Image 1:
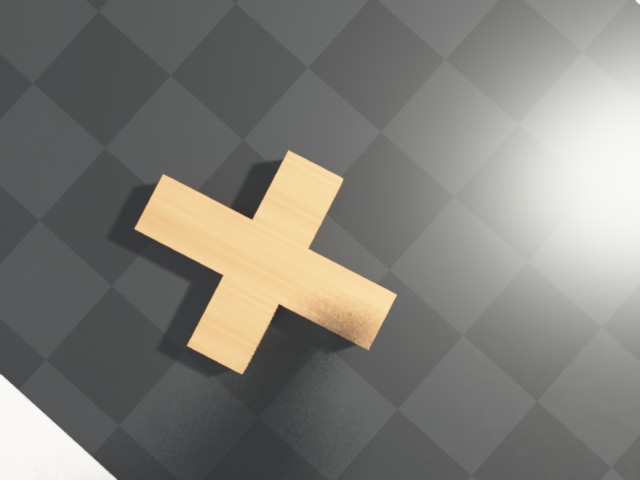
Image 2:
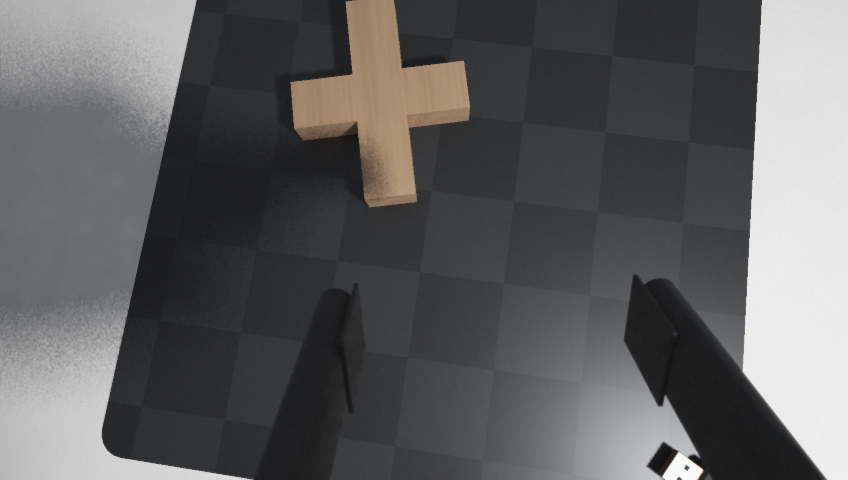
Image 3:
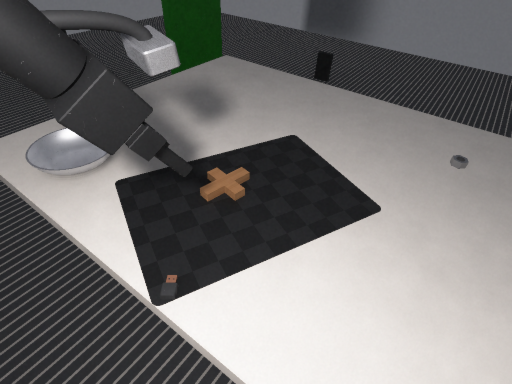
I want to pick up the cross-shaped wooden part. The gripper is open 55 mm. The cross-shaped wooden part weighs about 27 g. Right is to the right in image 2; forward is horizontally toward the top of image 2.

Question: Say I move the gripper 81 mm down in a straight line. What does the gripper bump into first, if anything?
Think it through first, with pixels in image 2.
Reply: Path of the gripper's tip: (493, 312) to (473, 316)
Height above the table: 115 mm to 34 mm
Nothing is in the way.
Answer: Nothing
